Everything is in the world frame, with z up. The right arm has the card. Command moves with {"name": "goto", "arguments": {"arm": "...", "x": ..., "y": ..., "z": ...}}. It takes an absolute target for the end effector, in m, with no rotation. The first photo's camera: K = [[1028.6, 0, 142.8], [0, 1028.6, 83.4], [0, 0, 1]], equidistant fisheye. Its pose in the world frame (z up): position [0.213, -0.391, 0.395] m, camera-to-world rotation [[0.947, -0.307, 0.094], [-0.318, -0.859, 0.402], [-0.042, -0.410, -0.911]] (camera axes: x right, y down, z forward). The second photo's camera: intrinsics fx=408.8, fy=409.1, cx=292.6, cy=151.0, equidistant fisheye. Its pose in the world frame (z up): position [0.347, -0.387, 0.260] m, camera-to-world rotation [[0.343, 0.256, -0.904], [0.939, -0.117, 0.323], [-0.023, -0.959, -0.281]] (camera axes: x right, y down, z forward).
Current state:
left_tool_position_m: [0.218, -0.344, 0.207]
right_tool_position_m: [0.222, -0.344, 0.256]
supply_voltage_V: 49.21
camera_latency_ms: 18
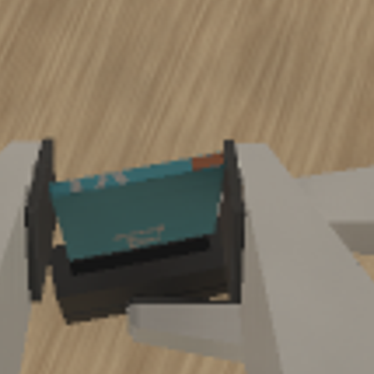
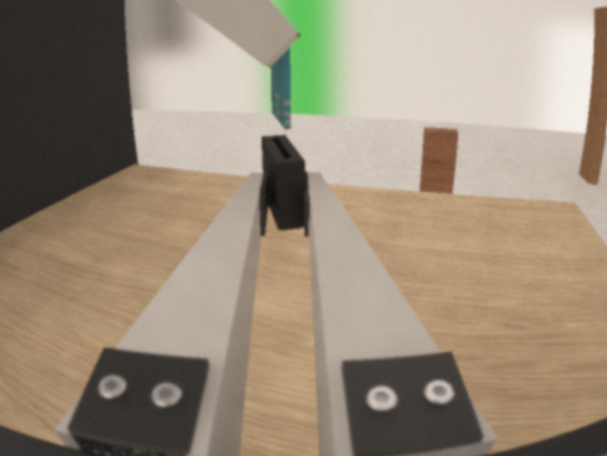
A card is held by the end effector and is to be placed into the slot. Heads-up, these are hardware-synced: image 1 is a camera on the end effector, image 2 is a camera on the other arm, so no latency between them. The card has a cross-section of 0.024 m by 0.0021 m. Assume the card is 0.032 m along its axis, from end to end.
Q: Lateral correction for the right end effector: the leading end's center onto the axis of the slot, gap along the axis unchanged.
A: {"name": "goto", "arguments": {"arm": "right", "x": 0.222, "y": -0.344, "z": 0.256}}
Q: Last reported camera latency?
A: 18 ms
